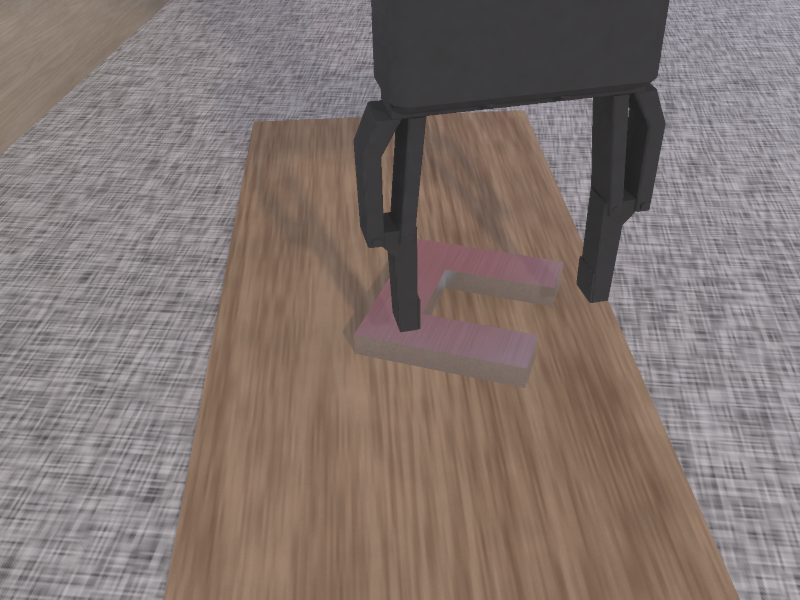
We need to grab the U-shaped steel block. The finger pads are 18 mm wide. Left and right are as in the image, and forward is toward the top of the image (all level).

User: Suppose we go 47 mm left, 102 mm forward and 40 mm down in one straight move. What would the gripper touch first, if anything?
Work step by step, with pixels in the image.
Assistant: Path of the gripper's tip: (500, 306) to (409, 265)
Height above the table: 39 mm to -2 mm
After 75 mm, a finger hits the U-shaped steel block at (508, 260).
Answer: The U-shaped steel block
